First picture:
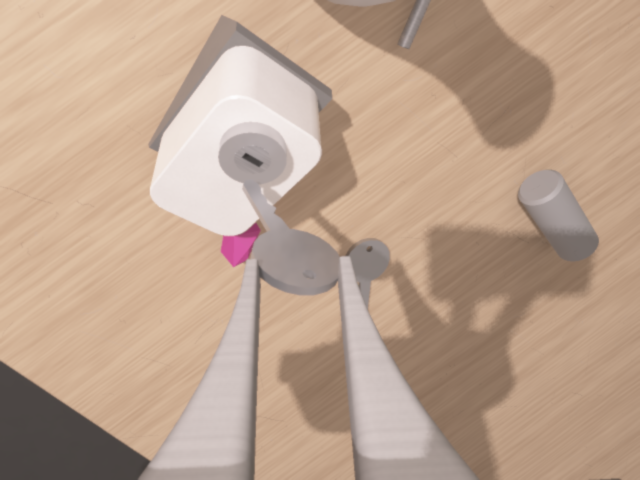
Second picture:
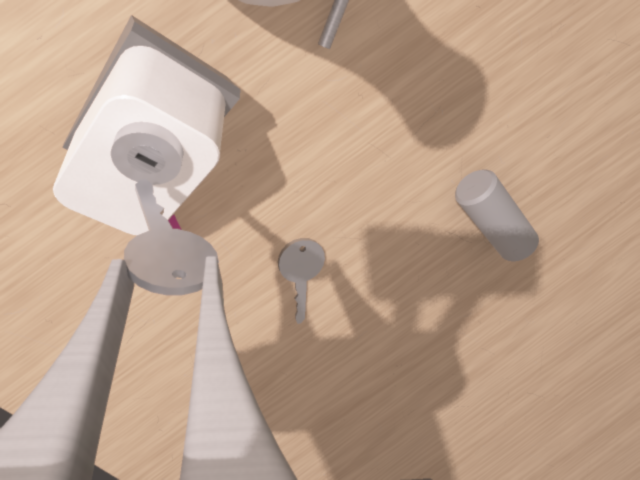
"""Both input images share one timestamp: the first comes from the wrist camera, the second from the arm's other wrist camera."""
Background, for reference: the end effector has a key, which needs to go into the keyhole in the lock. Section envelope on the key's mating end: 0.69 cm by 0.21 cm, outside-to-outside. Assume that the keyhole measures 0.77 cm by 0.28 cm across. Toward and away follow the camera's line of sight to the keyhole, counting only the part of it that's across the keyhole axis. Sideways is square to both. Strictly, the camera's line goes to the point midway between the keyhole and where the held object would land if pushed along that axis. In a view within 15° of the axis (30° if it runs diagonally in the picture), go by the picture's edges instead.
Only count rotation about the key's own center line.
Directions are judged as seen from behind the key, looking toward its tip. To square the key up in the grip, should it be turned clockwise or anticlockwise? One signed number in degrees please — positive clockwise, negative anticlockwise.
-16
